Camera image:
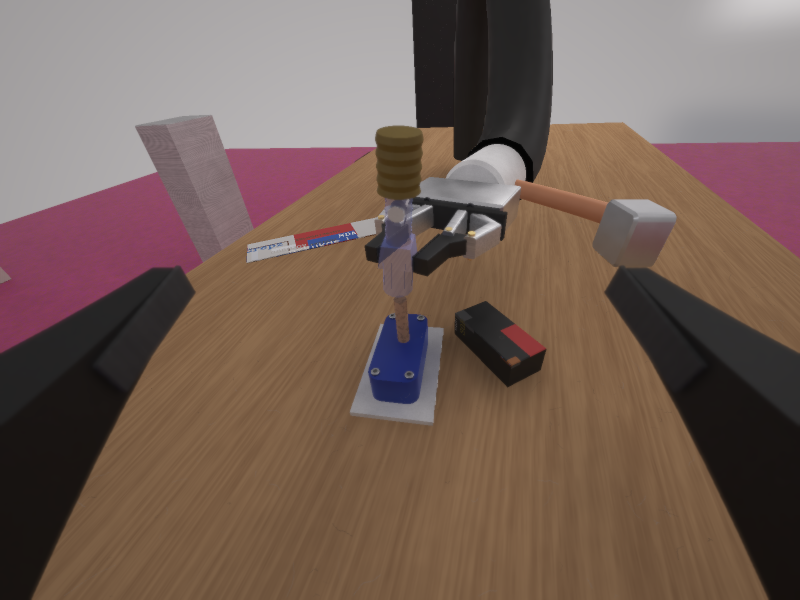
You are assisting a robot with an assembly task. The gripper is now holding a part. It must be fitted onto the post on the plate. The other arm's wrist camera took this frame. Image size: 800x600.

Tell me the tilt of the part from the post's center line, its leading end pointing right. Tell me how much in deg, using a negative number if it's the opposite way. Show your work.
Leading end at (397, 288)
50 mm back along its center line: (398, 217)
If it were straight, that would be at (391, 214)
The difference has a component of 7.1 px right
At about 1.81 px/mm, that's 7.1 / 1.81 = 3.9 mm
Its rear end leans asin(3.9 / 50) = 4° that way, so its leading end points left
So: -4

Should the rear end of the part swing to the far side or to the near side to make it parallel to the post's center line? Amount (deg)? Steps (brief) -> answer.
Leading end at (397, 288)
50 mm back along its center line: (398, 217)
If it were straight, that would be at (391, 214)
The difference has a component of 3.2 px to the near side
At about 0.7 px/mm, that's 3.2 / 0.7 = 4.6 mm
Its rear end leans asin(4.6 / 50) = 5° that way, so its leading end points to the far side
So: far side, 5 deg

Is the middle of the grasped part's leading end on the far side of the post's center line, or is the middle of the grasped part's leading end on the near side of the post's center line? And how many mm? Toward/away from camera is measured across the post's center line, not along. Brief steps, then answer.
Leading end at (397, 288), post at (400, 299)
Gap along the axis ≈ 8.4 mm
Pushed straight on, it lands at (398, 298)
Its miss has a component of 1.0 px to the far side
Scale that way ≈ 0.89 px/mm
Offset = 1.0 / 0.89 = 1.1 mm
So: far side, 1.1 mm

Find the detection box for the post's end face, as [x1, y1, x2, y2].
[393, 295, 406, 303]

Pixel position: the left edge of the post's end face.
(393, 300)

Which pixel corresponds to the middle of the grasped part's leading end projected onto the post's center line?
(399, 289)
